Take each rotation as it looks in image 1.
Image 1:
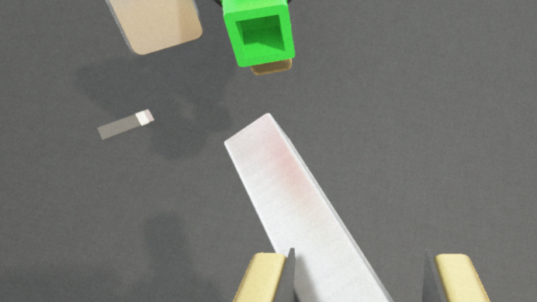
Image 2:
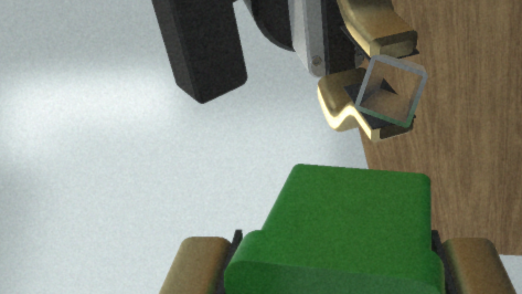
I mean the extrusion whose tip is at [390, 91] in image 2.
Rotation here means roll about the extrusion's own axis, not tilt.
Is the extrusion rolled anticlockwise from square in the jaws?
yes
